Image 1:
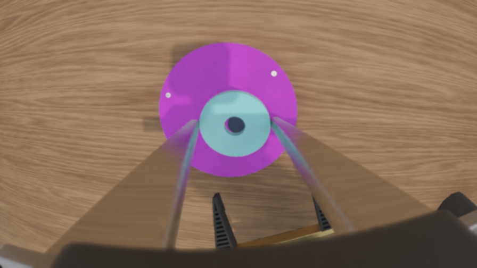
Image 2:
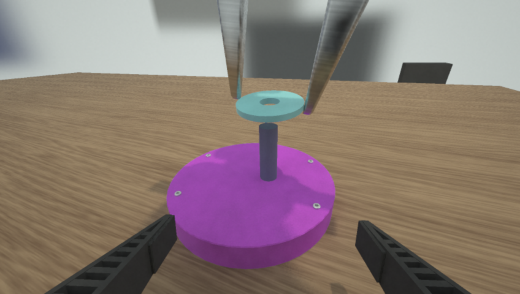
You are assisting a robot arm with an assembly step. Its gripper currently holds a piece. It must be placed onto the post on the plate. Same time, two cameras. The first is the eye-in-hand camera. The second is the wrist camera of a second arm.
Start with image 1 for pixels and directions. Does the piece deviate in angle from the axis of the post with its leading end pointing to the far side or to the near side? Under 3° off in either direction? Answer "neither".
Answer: near side
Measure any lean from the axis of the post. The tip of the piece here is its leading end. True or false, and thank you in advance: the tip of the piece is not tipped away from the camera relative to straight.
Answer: True
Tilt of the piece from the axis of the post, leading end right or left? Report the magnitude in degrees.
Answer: left, 2.4°
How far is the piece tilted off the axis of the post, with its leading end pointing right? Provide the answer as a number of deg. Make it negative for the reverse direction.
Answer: -2.4
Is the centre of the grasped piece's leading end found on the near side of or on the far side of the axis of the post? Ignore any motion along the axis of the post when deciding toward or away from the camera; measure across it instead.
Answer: near side
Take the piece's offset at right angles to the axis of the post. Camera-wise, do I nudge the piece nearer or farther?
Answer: farther
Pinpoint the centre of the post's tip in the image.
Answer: [236, 124]
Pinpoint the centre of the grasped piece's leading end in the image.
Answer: [235, 123]
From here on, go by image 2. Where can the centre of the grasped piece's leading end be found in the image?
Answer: [269, 107]
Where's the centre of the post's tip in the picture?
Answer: [268, 125]
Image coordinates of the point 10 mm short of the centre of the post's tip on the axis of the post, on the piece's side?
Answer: [268, 111]
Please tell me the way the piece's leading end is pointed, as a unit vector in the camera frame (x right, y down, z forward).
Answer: [0.06, 0.83, 0.56]
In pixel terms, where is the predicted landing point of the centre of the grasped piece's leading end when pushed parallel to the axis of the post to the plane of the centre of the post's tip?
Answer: [269, 123]
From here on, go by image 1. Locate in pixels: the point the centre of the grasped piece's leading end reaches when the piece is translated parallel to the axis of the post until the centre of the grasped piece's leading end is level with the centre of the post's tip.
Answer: [236, 118]
